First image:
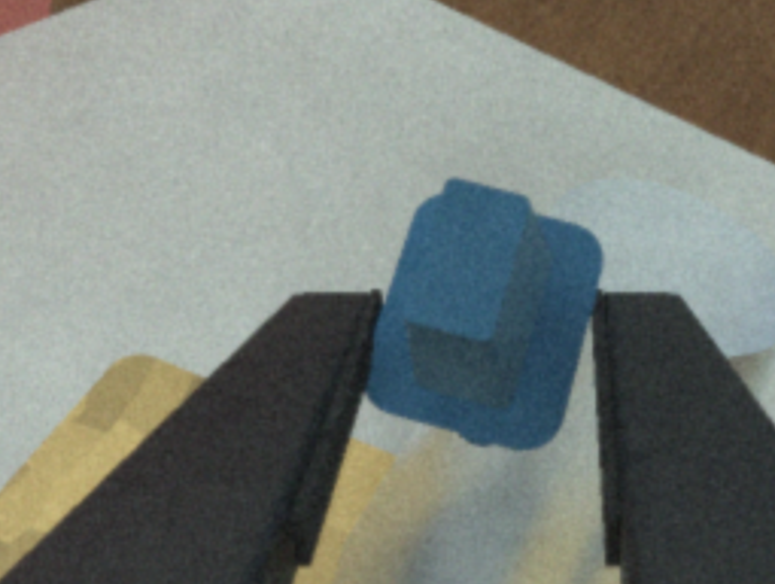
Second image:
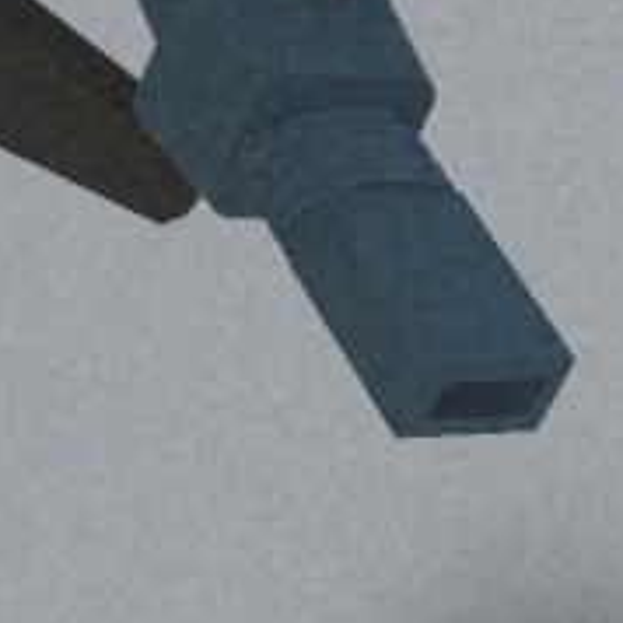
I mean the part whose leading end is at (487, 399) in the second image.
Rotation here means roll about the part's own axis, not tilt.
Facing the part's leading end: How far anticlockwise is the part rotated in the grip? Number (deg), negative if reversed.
+14.9
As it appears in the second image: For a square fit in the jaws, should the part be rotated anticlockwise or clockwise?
Clockwise
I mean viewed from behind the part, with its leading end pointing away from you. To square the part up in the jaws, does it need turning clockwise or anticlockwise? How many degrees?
14.9 deg anticlockwise
